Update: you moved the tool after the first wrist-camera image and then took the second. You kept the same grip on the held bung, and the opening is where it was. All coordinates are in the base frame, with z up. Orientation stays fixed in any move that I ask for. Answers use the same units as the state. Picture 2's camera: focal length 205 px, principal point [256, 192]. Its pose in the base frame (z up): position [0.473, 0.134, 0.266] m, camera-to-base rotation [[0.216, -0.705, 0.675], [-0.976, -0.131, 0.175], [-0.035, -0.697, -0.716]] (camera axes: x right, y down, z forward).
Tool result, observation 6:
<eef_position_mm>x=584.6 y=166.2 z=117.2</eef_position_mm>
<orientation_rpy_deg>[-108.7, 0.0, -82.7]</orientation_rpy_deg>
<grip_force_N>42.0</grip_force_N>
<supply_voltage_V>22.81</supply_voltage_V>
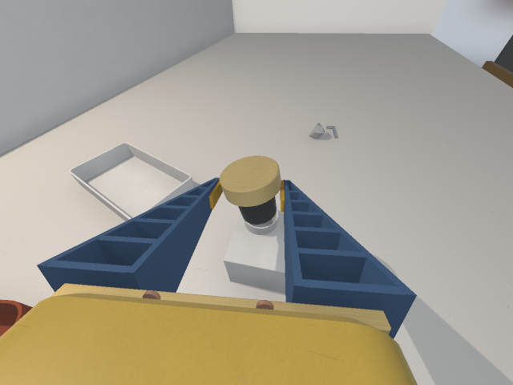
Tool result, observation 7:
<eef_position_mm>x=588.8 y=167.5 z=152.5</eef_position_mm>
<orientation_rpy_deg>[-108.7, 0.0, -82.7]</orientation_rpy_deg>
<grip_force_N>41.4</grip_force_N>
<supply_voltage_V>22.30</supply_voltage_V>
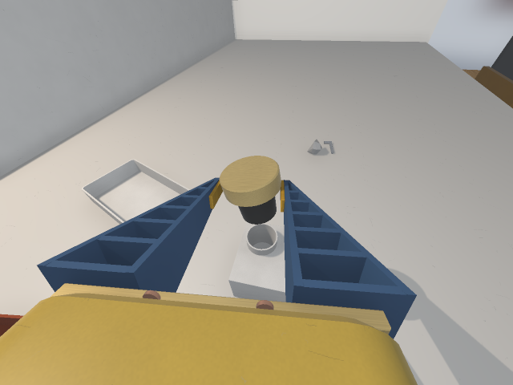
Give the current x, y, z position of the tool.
x=588.8 y=167.5 z=152.5

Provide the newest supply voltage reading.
22.30 V

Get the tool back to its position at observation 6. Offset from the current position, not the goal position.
x=-4.2 y=-1.3 z=-35.3

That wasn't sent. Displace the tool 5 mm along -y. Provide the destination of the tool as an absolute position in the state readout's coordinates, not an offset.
x=588.8 y=162.5 z=152.5
